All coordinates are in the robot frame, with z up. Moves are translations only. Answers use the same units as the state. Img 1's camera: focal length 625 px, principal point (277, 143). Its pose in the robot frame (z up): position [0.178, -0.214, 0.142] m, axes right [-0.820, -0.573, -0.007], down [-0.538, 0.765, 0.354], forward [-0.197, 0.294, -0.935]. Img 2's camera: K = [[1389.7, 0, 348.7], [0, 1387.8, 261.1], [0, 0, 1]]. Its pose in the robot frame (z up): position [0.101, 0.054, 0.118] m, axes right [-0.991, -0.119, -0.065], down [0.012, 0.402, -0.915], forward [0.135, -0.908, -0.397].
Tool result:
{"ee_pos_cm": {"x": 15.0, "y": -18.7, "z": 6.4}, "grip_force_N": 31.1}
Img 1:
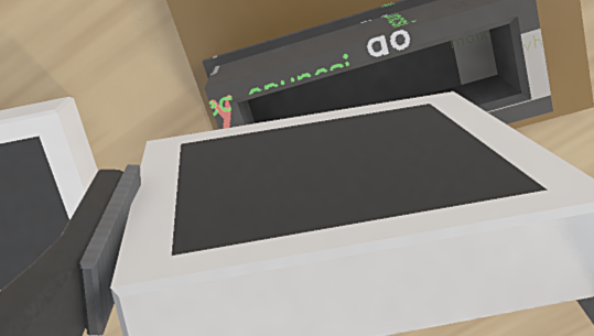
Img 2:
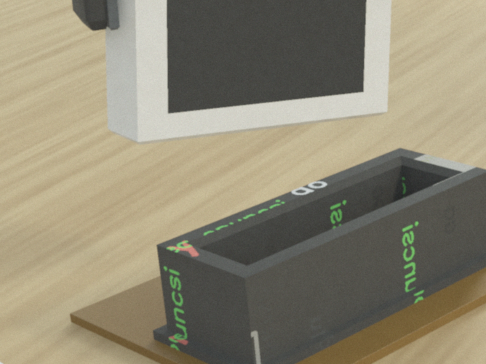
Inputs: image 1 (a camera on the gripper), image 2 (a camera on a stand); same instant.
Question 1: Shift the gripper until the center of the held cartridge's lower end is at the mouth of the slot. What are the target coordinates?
{"x": 13.9, "y": -19.8, "z": 4.4}

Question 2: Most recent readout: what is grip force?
31.1 N

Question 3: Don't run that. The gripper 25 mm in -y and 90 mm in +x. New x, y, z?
{"x": 24.0, "y": -21.2, "z": 6.4}
